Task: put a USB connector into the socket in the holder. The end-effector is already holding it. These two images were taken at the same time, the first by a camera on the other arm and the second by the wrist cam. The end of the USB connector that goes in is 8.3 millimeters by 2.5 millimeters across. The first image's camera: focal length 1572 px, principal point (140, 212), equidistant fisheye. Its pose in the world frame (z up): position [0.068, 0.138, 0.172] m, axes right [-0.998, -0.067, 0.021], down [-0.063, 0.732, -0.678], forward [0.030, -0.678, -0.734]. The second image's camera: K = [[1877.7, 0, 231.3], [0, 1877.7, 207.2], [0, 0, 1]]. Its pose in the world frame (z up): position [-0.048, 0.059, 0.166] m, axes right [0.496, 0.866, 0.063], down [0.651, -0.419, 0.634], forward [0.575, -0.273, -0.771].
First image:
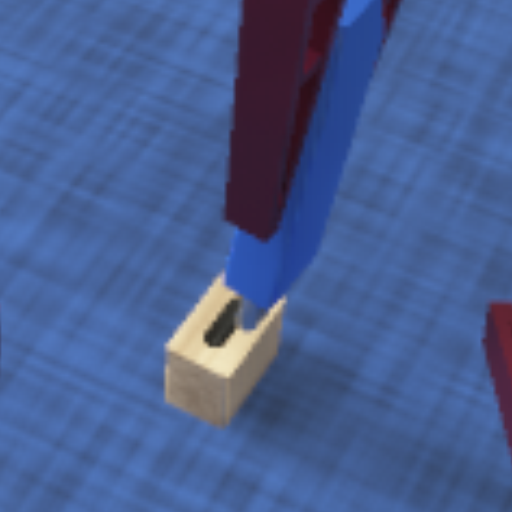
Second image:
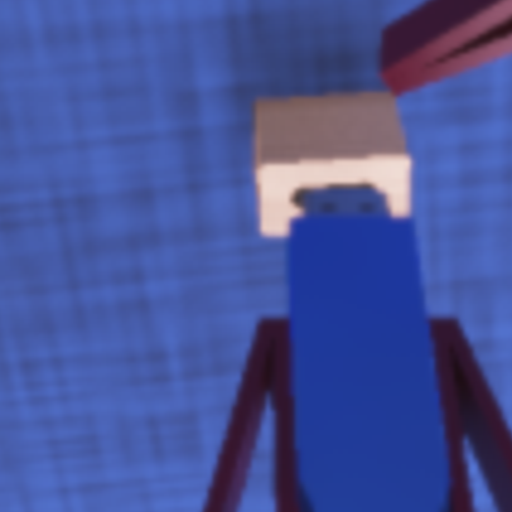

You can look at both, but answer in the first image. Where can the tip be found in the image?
(258, 309)
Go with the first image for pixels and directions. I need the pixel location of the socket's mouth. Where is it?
(227, 322)
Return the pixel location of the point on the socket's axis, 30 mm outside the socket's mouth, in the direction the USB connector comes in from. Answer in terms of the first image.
(244, 146)
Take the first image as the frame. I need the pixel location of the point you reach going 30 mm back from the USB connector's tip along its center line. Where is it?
(310, 126)
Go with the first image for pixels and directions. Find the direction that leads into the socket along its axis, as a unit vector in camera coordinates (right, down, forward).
[-0.02, 0.68, 0.73]
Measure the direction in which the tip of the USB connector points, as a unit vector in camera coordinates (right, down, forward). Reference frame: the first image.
[-0.12, 0.68, 0.73]
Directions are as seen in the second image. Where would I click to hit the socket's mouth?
(334, 195)
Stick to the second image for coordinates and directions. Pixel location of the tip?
(345, 198)
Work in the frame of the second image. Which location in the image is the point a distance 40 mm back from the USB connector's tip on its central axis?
(371, 493)
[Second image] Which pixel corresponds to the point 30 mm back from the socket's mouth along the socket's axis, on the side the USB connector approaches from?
(371, 416)
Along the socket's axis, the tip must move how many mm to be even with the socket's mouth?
5.6 mm
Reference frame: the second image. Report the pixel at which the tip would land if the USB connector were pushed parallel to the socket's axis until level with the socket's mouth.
(338, 162)
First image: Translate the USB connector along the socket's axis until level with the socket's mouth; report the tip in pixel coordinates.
(255, 338)
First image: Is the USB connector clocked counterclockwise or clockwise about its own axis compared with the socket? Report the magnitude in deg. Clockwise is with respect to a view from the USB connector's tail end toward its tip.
clockwise, 2°
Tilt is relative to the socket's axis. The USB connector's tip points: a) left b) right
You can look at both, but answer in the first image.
a
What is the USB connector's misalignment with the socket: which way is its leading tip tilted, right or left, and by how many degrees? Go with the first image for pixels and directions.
Left, 6 degrees
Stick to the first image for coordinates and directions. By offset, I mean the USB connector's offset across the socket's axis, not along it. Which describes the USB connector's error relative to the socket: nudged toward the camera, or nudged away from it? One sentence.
It's nudged toward the camera.
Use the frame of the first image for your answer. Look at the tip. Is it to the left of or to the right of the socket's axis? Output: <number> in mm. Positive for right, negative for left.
3.6
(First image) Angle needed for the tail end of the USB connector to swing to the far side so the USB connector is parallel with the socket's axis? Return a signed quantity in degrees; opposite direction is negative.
-1
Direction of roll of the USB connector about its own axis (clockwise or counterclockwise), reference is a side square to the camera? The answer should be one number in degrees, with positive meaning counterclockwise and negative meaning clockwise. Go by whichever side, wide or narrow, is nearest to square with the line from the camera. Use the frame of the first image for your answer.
-19
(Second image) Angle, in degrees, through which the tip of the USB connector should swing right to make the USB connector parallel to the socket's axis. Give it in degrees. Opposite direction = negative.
-3
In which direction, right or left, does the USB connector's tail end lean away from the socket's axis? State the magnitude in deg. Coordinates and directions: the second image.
left, 3°
